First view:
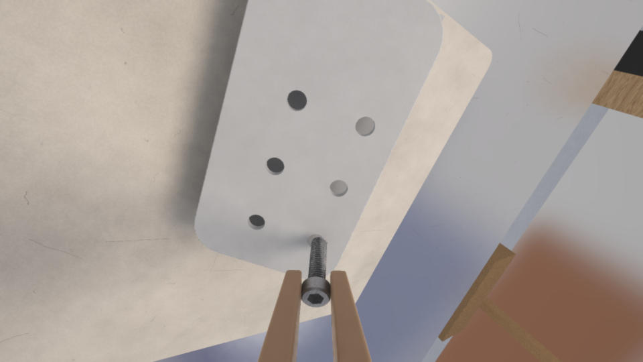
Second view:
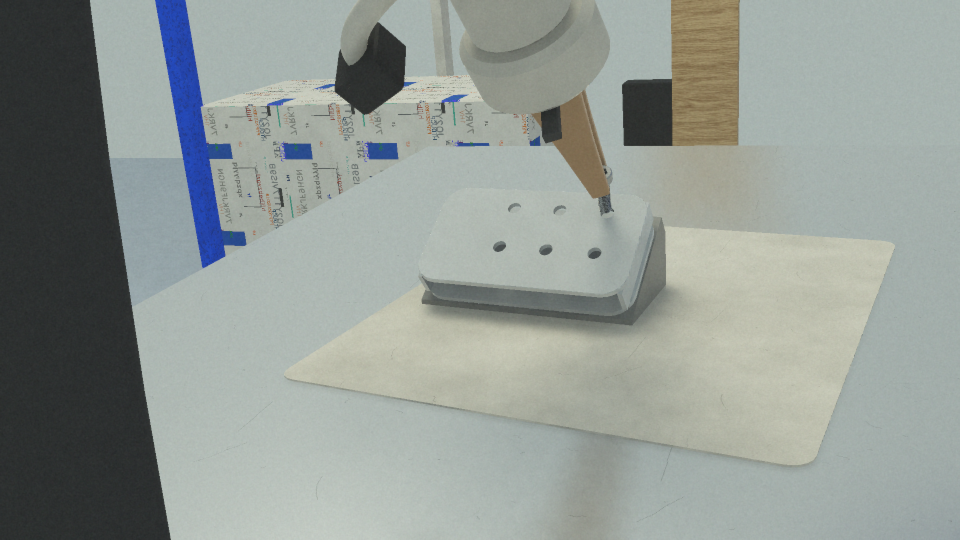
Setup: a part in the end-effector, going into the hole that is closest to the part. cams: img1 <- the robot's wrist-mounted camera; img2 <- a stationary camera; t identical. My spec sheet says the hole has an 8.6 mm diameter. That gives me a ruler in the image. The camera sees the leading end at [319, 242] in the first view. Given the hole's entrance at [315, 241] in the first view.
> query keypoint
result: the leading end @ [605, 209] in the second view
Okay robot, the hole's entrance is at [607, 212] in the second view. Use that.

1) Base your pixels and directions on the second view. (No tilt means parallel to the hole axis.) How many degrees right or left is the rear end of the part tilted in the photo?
8° right.
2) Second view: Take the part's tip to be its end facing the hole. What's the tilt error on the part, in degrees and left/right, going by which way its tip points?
8° left
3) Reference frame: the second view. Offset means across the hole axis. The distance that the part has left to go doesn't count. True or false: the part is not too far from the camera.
False
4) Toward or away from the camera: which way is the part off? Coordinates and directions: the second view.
Away from the camera
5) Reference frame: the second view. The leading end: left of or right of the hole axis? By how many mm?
left, 0.4 mm
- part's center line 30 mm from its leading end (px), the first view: [315, 291]
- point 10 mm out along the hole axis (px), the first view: [315, 253]
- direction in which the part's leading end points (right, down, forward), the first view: [0.04, -0.52, 0.85]
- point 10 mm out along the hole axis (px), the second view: [603, 202]
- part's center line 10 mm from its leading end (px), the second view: [604, 198]
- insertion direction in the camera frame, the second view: [0.31, 0.60, 0.74]
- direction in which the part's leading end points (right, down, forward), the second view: [0.17, 0.60, 0.79]
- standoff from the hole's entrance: 1.8 mm
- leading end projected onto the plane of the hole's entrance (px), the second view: [606, 211]
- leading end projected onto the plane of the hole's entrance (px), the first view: [319, 240]
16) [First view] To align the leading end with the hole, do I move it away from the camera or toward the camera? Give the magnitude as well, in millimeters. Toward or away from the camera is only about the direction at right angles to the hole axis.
away, 0.7 mm
